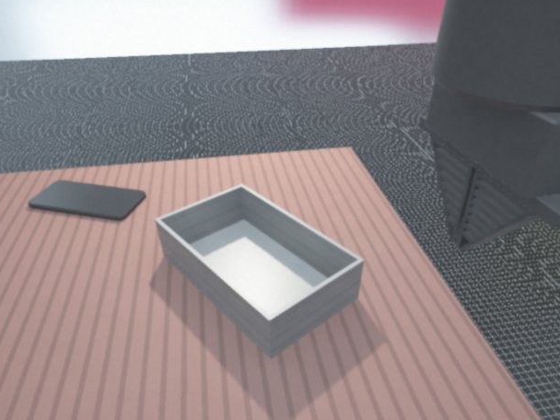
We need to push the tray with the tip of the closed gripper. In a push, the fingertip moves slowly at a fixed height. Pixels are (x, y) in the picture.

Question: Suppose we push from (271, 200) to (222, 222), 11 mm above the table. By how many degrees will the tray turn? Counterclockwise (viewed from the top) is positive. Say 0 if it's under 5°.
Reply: 21

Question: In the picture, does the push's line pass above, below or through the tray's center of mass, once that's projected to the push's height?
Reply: Above it

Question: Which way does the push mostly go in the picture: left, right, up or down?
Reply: left
